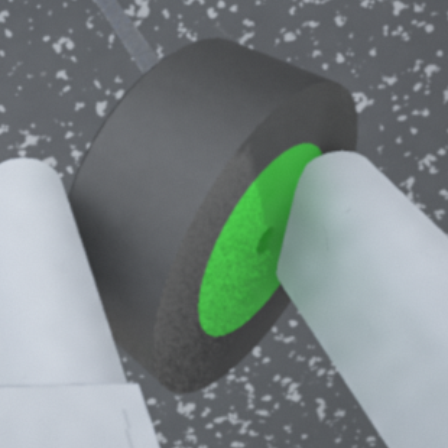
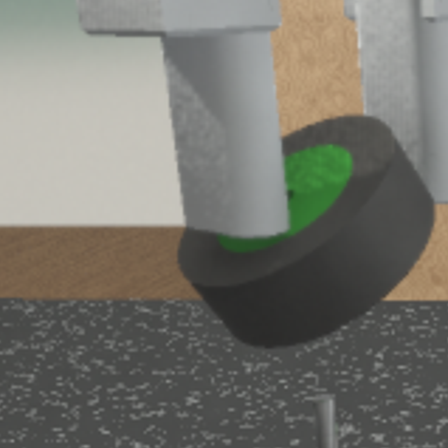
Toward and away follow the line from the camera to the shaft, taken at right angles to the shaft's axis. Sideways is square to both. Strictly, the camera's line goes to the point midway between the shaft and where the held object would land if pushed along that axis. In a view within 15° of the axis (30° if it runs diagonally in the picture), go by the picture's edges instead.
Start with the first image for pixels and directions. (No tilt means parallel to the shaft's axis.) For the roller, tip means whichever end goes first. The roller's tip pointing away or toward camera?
toward

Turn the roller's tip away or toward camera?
away

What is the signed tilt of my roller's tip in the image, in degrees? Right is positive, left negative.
-28°

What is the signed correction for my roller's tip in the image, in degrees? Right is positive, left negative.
28°

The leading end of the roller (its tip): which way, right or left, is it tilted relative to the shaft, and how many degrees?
Left, 28°

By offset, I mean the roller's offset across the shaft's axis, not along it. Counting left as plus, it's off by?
7.6 mm
